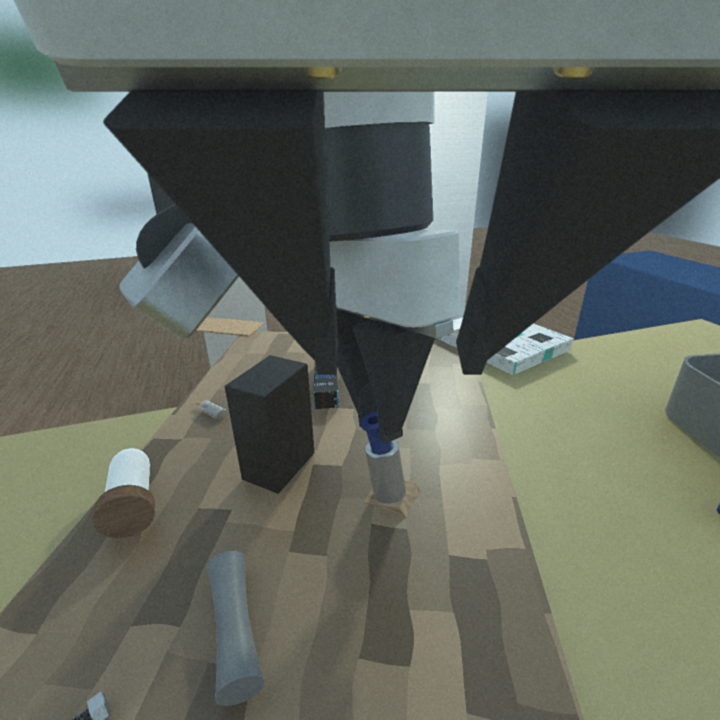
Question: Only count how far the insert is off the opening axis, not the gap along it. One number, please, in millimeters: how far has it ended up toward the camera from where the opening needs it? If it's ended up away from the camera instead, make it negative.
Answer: +7.2 mm
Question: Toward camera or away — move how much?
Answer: 7.2 mm away from the camera.
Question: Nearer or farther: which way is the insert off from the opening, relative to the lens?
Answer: Nearer
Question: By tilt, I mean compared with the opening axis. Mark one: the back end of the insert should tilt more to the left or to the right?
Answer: right
